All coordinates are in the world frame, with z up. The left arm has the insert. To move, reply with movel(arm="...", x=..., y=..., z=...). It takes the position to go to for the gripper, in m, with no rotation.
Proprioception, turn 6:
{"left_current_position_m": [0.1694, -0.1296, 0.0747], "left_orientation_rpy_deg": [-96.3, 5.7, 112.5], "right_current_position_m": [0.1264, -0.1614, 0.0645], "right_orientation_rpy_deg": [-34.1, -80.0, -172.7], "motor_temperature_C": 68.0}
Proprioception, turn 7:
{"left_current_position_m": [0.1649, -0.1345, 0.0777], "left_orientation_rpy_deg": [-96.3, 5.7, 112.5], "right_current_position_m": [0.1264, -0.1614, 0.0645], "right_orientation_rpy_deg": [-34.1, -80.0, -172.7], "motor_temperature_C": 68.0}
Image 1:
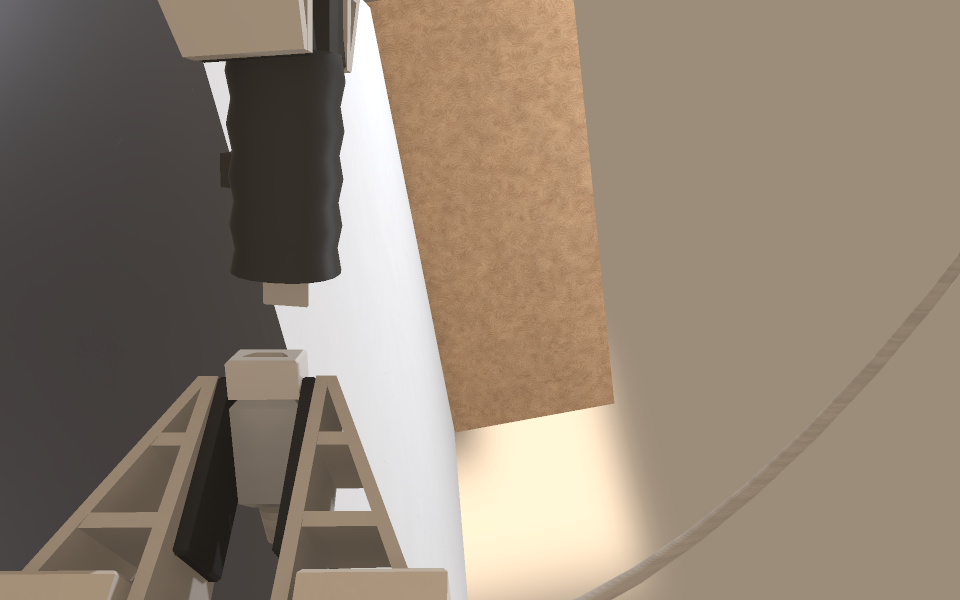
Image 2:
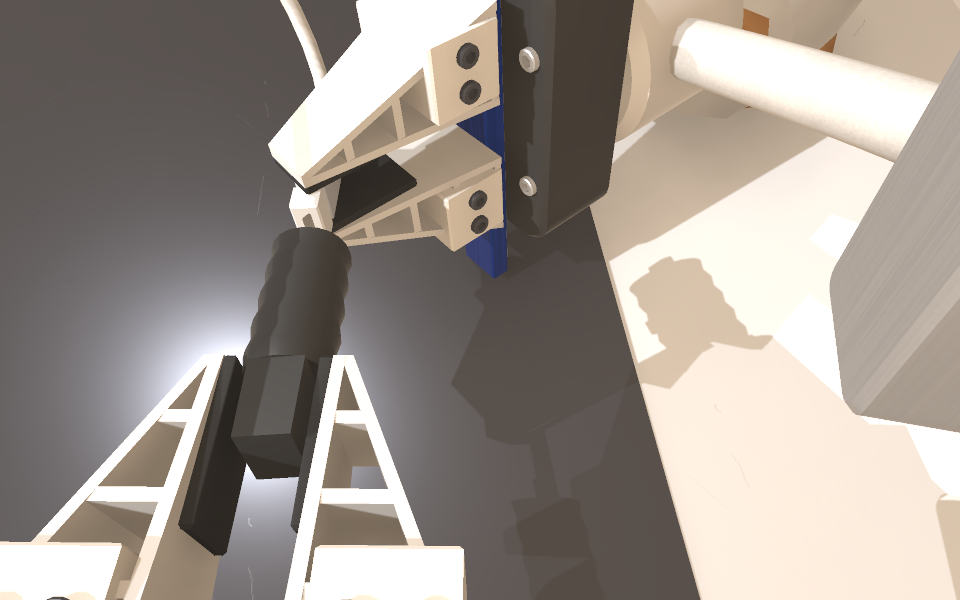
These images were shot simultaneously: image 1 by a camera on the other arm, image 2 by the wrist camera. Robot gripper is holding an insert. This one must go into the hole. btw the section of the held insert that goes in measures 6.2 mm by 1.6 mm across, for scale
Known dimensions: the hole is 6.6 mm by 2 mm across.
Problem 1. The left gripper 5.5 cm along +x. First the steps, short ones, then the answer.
Now at [0.1649, -0.1345, 0.0777]
Move by [0.0550, 0.0000, 0.0000]
x: 0.1649 + 0.0550 = 0.2199
y: -0.1345 + 0.0000 = -0.1345
z: 0.0777 + 0.0000 = 0.0777
So: movel(arm="left", x=0.2199, y=-0.1345, z=0.0777)
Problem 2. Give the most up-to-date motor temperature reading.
68.0 C
